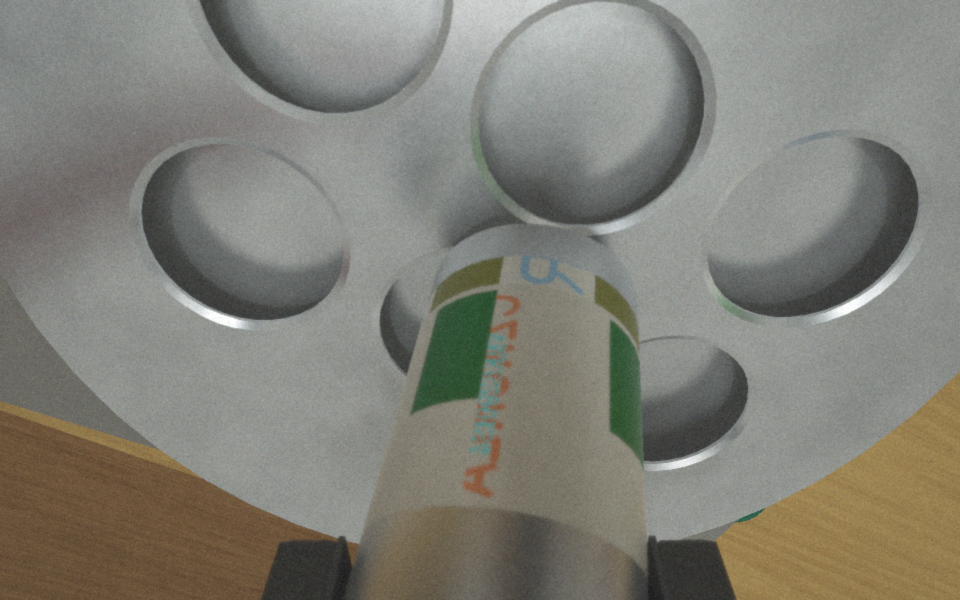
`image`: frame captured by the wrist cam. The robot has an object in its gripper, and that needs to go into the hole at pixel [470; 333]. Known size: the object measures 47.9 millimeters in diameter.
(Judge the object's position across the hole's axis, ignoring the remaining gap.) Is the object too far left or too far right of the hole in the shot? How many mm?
Right, 16.5 mm
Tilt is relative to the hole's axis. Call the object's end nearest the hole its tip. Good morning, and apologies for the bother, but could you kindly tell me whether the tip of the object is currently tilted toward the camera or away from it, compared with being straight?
Toward
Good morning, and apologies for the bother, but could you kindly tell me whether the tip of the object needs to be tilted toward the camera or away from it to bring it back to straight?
Away
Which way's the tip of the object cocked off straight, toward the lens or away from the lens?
Toward
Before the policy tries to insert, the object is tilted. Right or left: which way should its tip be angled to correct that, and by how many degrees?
Left, 8 degrees
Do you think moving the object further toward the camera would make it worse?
Yes
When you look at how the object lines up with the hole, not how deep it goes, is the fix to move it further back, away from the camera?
Yes
